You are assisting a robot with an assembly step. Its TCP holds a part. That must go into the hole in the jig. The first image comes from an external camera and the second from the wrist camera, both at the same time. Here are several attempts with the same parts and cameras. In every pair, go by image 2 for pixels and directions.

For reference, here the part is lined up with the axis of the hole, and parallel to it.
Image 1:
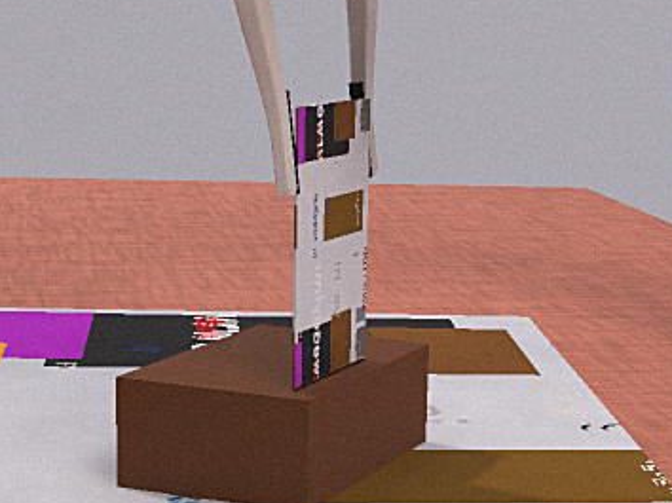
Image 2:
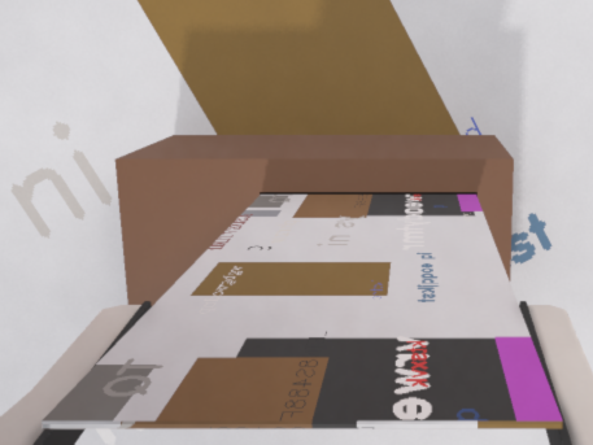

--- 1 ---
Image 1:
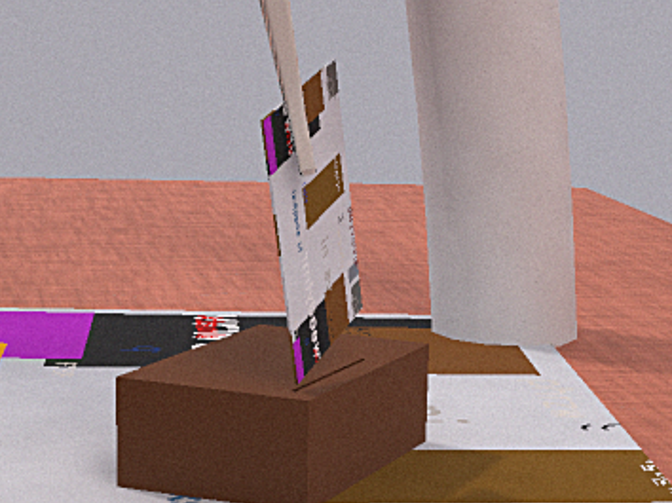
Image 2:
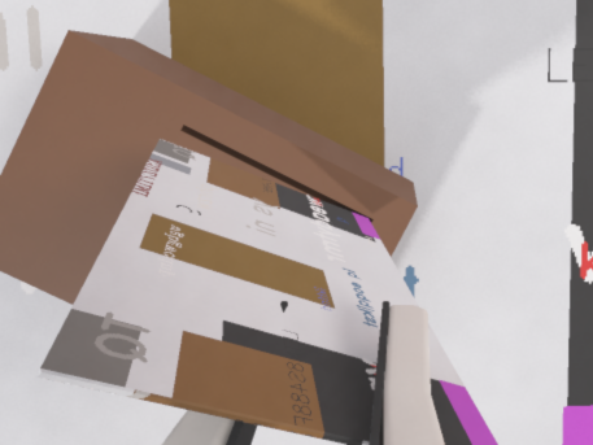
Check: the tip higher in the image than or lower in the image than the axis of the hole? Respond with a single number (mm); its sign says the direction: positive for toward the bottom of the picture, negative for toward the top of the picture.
0.0
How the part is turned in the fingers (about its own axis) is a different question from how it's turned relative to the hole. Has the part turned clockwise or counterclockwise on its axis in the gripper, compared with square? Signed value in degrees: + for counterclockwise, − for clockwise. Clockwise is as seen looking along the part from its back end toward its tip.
-27.6
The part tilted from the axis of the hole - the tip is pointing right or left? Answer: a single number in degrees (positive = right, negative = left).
-14.6
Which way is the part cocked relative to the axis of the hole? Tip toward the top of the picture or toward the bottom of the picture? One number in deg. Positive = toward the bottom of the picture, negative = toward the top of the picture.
-7.9
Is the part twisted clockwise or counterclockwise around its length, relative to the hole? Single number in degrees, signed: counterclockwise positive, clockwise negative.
1.3
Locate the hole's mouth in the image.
(278, 175)
